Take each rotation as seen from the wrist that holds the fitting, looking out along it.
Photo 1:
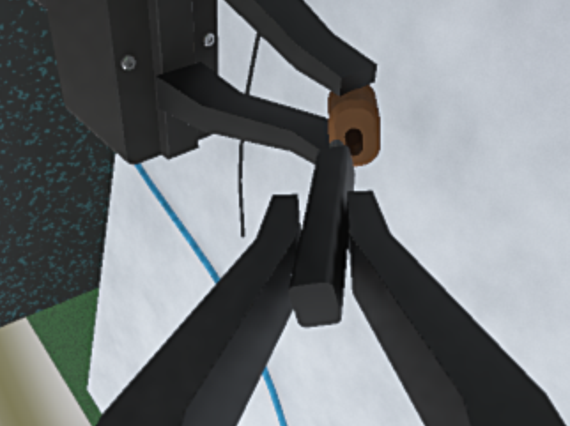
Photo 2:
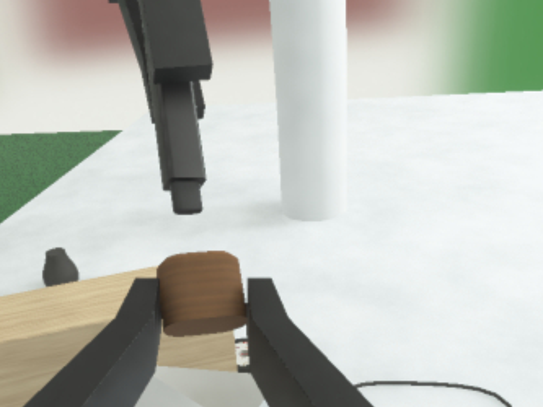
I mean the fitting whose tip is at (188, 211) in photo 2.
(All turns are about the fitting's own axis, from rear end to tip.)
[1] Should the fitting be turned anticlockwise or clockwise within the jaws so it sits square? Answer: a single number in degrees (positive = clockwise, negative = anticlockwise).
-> 10.2

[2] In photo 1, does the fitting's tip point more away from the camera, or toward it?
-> away
